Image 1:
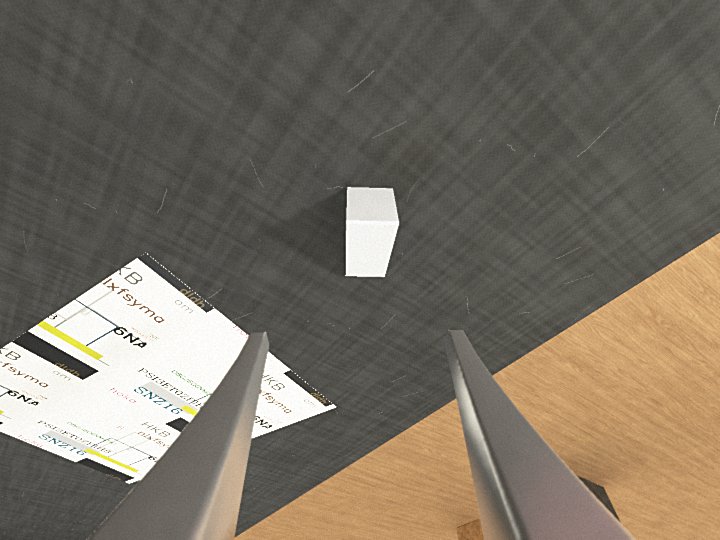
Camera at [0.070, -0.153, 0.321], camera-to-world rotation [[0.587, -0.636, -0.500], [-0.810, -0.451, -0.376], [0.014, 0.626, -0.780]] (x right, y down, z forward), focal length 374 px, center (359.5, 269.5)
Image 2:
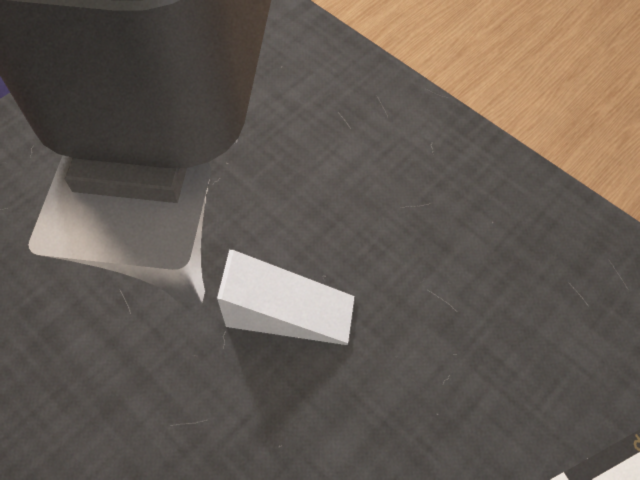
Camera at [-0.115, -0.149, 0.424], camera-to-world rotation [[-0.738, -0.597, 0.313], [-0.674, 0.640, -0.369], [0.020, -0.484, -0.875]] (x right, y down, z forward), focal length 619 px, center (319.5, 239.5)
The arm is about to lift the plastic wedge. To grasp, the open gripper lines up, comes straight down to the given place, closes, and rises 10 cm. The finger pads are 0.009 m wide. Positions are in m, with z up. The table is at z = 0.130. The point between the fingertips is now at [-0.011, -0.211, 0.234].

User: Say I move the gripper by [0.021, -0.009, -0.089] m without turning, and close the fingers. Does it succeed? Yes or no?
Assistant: No
